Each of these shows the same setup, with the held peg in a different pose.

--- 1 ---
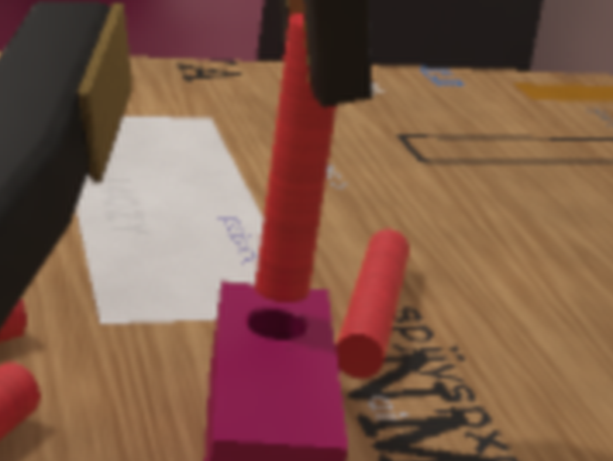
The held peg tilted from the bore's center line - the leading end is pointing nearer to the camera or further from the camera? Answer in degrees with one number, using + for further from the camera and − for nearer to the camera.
0

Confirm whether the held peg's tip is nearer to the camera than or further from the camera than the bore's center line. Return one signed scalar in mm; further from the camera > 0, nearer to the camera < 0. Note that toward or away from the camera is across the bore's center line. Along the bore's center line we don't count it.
0.0

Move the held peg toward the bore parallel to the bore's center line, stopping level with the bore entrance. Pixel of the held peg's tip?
[277, 322]

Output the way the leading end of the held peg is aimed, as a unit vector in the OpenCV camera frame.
[-0.14, 0.96, 0.25]

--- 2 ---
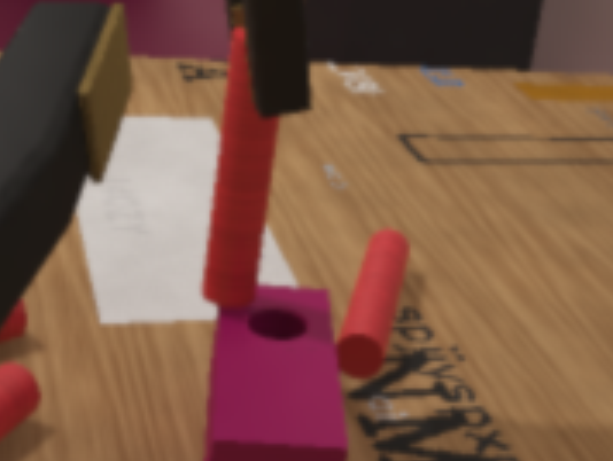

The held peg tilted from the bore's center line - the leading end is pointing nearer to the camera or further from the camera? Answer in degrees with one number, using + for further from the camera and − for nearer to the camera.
0

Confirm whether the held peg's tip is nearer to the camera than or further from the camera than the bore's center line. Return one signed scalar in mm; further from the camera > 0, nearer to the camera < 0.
6.2

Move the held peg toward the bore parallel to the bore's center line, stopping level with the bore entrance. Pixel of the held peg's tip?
[227, 302]

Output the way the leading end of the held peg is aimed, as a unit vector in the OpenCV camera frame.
[-0.14, 0.96, 0.25]

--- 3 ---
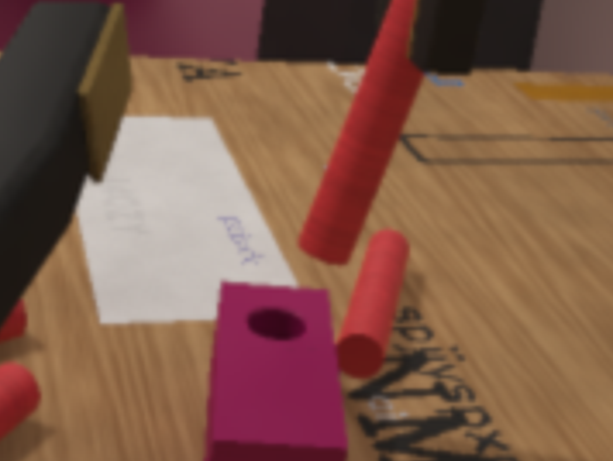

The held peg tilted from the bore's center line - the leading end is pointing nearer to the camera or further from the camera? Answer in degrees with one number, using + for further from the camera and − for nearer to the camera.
-4

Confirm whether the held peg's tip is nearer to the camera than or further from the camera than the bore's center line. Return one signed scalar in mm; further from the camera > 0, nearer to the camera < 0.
2.3

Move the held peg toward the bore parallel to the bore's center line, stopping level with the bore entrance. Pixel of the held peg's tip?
[312, 322]

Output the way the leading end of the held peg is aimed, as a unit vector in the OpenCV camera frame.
[-0.36, 0.92, 0.17]

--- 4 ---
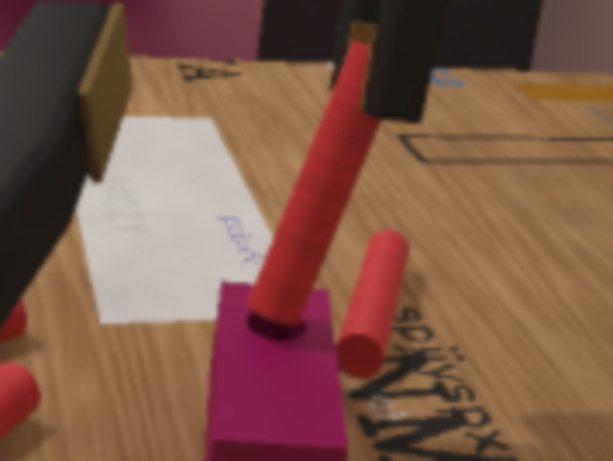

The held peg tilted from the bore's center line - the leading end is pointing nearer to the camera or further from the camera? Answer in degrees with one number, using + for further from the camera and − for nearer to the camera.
-14

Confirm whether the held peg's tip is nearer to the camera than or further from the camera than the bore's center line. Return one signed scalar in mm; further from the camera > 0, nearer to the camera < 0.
-3.1

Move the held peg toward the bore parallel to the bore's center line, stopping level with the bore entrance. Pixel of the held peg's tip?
[270, 329]

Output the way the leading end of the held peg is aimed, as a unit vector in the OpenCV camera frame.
[-0.38, 0.93, -0.01]
